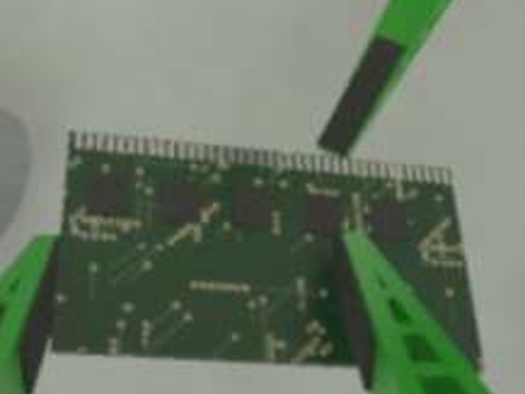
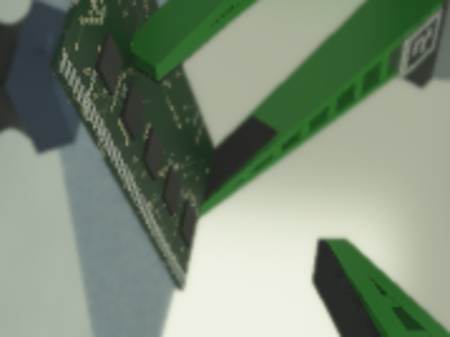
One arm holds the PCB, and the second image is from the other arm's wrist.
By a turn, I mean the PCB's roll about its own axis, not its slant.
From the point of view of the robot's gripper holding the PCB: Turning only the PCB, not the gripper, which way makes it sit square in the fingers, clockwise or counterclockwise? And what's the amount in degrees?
Counterclockwise, 10°
